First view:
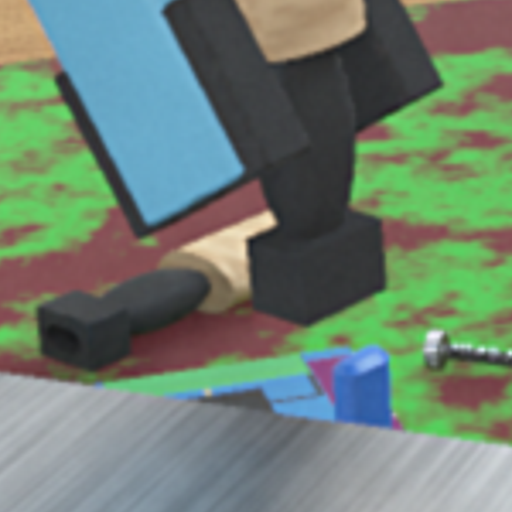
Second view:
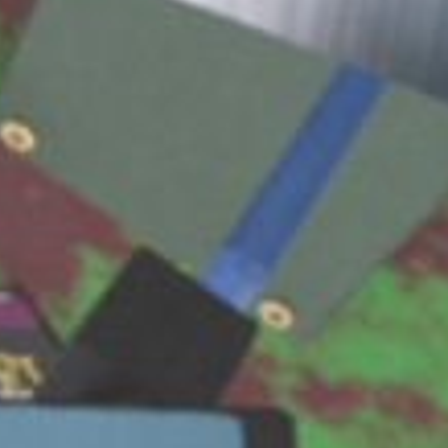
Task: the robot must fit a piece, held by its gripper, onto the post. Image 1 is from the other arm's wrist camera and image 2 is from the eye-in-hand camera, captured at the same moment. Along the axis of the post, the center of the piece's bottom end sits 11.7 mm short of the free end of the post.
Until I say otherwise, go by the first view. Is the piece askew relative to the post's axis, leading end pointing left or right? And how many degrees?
Right, 3 degrees
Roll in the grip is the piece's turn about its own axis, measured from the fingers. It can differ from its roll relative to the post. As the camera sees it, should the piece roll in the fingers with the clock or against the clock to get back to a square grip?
against the clock
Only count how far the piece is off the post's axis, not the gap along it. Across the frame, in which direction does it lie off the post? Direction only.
left
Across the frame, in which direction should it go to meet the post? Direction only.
right
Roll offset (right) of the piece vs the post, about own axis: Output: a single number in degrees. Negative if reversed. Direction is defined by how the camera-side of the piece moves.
-2
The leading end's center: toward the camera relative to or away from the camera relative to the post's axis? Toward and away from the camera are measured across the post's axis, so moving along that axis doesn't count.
Toward
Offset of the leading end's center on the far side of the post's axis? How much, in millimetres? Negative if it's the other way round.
-8.8
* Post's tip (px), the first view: x=360, y=355
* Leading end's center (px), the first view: x=320, y=300
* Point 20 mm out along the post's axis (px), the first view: x=353, y=211
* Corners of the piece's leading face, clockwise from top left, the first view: x=250, y=310, x=334, y=271, x=390, y=289, x=306, y=330
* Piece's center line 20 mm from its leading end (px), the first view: x=305, y=149
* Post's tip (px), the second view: x=224, y=290
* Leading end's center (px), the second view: x=165, y=326
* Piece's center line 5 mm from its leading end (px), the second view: x=133, y=377
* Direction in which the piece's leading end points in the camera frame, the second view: [0.49, -0.74, 0.47]
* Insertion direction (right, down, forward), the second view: [0.51, -0.74, 0.43]
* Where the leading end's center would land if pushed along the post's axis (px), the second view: x=238, y=215
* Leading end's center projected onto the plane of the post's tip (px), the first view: x=325, y=385
